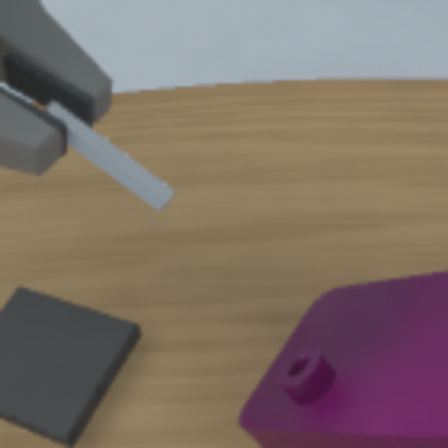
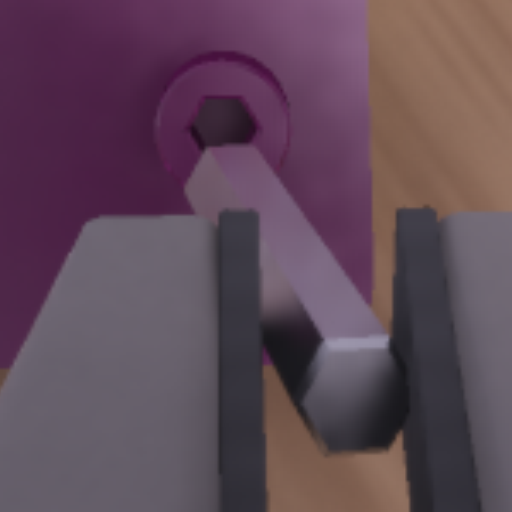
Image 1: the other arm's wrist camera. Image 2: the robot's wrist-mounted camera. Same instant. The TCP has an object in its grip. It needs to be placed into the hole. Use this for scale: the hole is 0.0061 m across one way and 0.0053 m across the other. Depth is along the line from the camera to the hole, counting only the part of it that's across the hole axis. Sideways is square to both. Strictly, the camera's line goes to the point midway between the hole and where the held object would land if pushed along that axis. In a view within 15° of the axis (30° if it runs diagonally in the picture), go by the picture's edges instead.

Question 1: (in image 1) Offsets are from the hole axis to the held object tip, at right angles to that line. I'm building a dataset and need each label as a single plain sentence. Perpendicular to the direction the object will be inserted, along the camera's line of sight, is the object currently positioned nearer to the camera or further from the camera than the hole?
It is positioned nearer to the camera.
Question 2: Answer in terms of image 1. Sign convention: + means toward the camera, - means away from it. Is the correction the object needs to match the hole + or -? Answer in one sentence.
The correction is -.
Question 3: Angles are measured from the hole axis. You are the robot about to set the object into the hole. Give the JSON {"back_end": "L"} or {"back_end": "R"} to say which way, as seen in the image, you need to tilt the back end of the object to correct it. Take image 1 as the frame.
{"back_end": "R"}
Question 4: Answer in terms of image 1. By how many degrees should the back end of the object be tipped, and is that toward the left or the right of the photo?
11.6°, toward the right.
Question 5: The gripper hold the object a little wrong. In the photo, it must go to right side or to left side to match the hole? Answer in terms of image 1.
Left side
